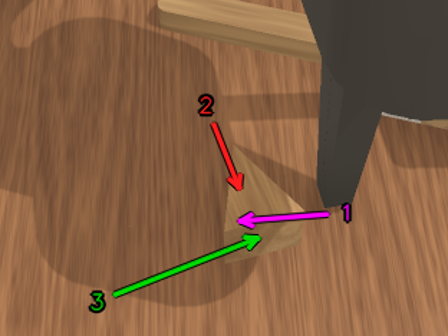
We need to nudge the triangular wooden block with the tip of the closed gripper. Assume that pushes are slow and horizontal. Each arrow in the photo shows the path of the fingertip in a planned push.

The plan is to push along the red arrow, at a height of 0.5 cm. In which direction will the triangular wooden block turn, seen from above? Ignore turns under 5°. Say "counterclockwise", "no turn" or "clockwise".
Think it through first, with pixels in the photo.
The push goes from [213, 124] to [239, 187].
In the photo, it goes mostly down.
The center of mass is at [253, 211]. Projected to the push's height, it's at [253, 221].
The push's line passes through the center of mass.
Pushing down, through the center of mass, slides it with almost no turn.
Answer: no turn
